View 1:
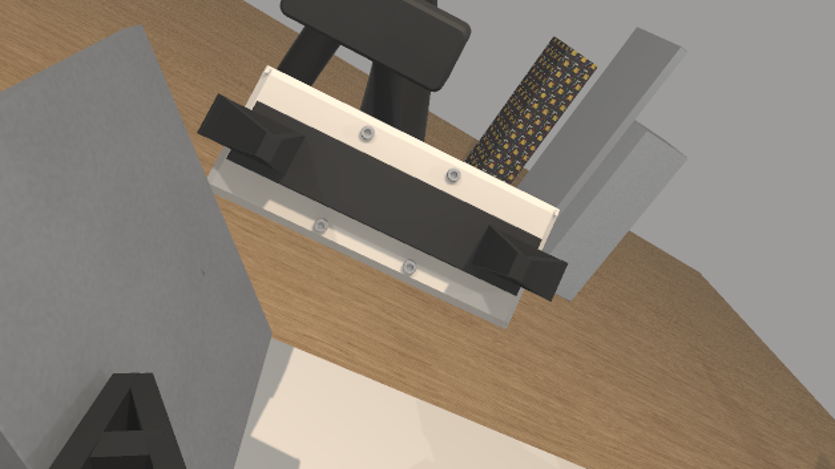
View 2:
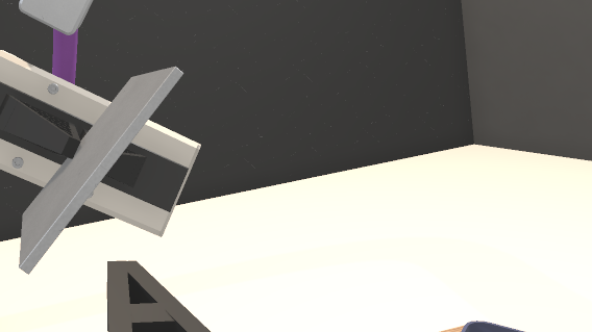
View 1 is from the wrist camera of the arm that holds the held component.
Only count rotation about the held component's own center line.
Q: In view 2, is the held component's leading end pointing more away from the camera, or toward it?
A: toward

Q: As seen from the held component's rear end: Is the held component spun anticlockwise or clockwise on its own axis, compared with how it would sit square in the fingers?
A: anticlockwise
